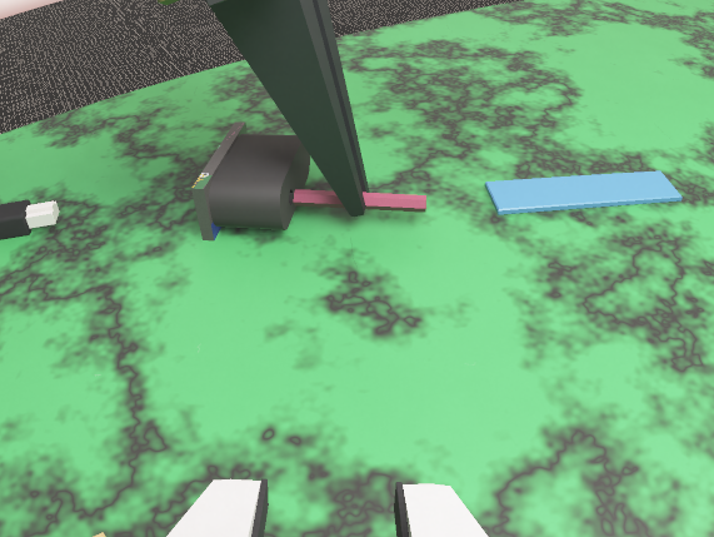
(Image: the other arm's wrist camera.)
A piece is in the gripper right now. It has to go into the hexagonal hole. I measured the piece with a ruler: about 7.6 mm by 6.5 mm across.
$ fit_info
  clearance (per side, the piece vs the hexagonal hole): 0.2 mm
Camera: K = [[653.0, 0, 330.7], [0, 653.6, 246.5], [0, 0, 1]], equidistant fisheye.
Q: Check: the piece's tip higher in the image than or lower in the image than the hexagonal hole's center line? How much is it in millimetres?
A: 0 mm
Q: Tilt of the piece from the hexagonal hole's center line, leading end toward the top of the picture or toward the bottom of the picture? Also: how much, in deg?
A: 0°
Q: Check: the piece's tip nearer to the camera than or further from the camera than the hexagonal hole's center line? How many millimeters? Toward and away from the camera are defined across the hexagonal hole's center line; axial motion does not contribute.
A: Unclear from this view: somewhere between 6 mm nearer and 5 mm further. I'd look again from closer, or from another side.
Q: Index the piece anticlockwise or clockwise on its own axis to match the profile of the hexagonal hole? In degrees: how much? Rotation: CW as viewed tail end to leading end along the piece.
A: Hard to tell from this view: somewhere between 13° clockwise and 23° anticlockwise. I'd look again from closer, or from another side.
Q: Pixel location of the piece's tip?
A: (295, 197)
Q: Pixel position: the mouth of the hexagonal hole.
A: (290, 197)
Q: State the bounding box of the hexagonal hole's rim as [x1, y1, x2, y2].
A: [288, 189, 292, 205]
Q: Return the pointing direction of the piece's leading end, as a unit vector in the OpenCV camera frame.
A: [-0.98, -0.06, 0.18]
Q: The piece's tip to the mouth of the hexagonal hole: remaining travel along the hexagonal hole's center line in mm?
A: 2 mm
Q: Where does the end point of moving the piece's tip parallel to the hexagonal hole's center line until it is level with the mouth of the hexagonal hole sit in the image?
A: (290, 197)
